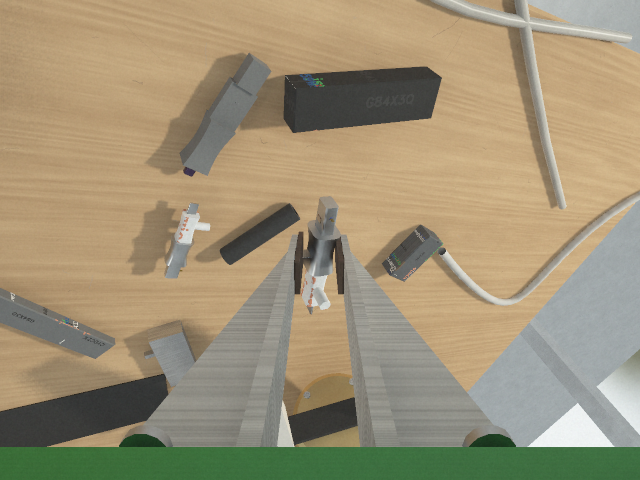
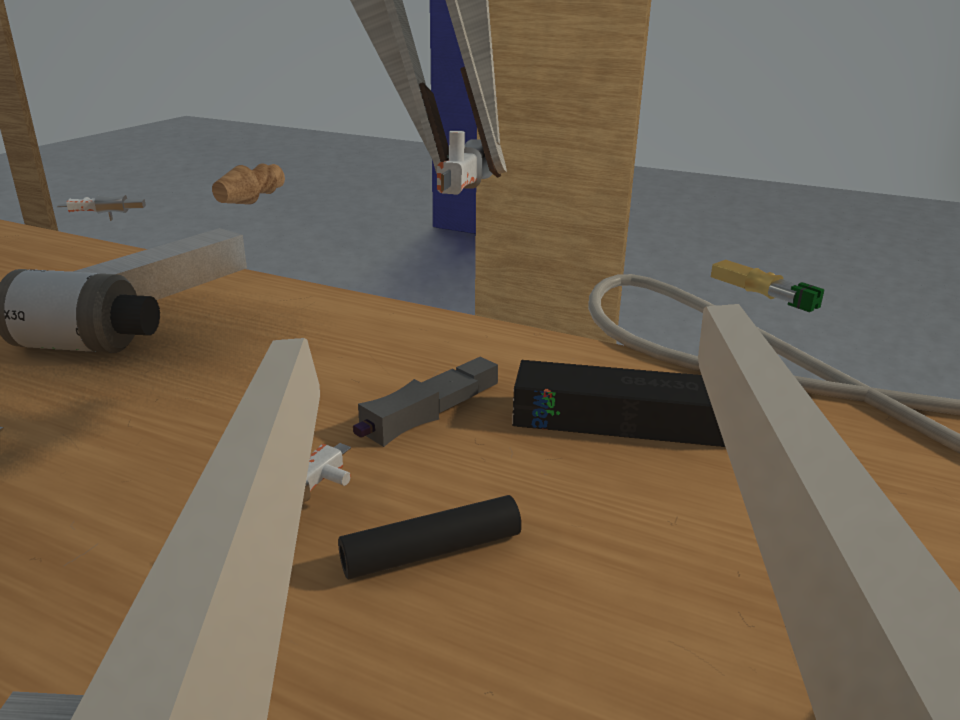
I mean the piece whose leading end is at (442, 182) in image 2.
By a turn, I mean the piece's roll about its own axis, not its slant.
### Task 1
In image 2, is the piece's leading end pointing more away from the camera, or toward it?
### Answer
Toward

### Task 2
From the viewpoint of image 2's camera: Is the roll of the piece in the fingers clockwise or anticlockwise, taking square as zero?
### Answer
Clockwise

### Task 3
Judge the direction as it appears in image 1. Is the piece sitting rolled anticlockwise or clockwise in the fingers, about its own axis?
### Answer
Anticlockwise
